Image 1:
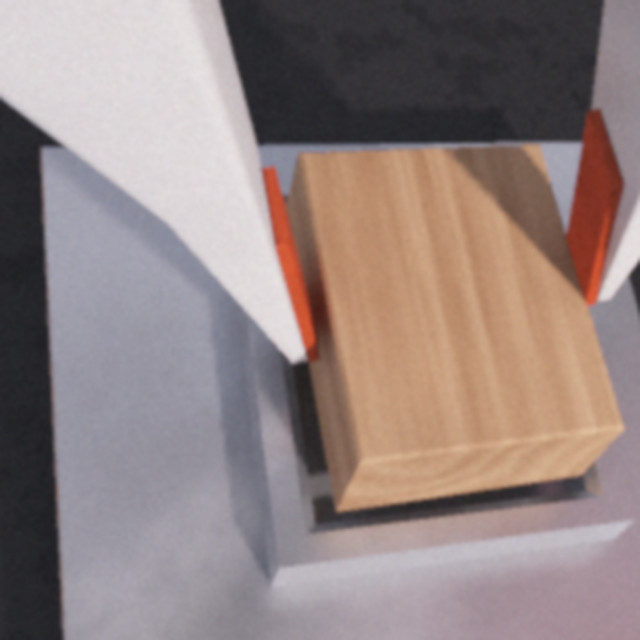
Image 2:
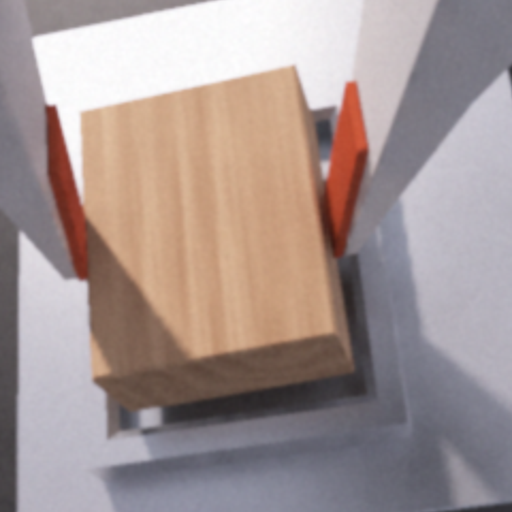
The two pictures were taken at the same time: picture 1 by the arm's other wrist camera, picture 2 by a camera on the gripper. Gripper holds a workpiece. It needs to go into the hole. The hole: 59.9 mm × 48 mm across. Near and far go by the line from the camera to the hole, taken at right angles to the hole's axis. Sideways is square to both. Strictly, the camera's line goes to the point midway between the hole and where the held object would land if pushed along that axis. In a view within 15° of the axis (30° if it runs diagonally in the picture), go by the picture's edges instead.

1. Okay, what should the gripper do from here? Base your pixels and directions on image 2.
It's lined up and straight, so push it straight in.
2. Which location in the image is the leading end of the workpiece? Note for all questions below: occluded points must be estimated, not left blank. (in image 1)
x=428, y=347
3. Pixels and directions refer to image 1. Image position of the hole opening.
x=427, y=343
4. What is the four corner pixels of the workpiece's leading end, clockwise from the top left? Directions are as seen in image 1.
x=286, y=224, x=503, y=212, x=575, y=473, x=338, y=508
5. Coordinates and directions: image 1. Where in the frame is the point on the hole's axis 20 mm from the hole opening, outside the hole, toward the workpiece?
x=454, y=289
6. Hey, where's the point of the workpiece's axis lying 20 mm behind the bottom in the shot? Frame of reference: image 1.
x=455, y=293
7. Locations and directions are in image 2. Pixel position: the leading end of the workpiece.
x=227, y=260
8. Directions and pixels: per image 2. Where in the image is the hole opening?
x=227, y=264
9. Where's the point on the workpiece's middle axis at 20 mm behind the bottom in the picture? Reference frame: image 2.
x=201, y=219
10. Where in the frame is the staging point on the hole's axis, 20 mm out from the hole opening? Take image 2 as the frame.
x=201, y=223
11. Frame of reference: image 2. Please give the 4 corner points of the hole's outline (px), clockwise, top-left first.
x=108, y=155, x=328, y=114, x=366, y=392, x=116, y=428
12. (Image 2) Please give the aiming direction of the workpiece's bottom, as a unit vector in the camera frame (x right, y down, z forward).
[0.19, 0.40, 0.90]
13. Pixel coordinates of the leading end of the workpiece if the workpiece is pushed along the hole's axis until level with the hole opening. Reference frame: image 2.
x=227, y=260
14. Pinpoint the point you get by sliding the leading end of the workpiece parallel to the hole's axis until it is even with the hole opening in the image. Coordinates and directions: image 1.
x=428, y=347
